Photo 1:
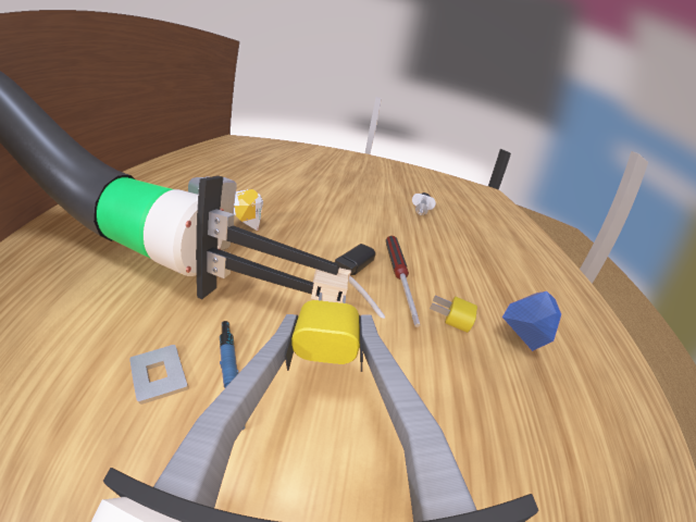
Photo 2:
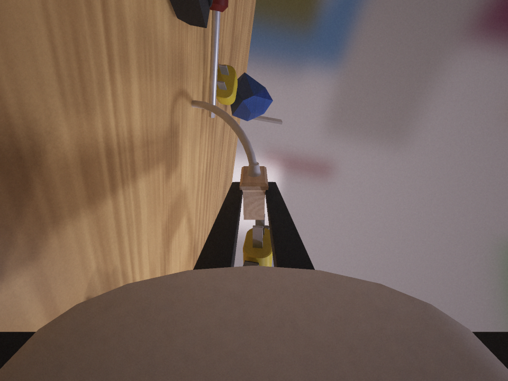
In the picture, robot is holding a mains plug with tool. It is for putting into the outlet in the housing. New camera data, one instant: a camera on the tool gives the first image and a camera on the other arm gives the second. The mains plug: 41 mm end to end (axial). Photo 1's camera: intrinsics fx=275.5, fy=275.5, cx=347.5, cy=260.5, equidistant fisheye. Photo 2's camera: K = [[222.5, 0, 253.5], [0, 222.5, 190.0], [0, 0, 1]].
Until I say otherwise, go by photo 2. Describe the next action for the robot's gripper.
Twist the mains plug 8° clockwise, as seen from its rear end. Move the mains plug 3.2 mm left and 2.2 mm towards the camera. Then push it straight in.

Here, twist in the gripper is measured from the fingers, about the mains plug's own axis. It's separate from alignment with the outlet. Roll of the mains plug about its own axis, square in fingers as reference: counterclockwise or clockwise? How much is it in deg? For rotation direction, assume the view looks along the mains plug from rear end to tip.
6° clockwise
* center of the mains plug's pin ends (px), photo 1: (332, 298)
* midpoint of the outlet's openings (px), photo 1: (328, 293)
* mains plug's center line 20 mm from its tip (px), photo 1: (329, 319)
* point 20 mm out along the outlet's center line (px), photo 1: (326, 313)
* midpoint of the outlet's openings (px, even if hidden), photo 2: (253, 209)
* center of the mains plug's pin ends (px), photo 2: (259, 219)
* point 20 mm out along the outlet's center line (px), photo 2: (253, 234)
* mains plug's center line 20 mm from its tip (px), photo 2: (258, 243)
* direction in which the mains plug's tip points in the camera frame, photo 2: [0.00, -0.86, -0.51]
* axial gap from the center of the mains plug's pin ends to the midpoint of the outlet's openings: 9.4 mm
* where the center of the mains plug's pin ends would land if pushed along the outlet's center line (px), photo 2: (259, 207)
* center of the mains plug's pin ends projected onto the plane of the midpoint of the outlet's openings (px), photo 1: (333, 290)

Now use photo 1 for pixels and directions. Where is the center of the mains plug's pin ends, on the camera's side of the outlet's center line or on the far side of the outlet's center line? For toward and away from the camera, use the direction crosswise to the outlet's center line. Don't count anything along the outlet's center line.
camera's side
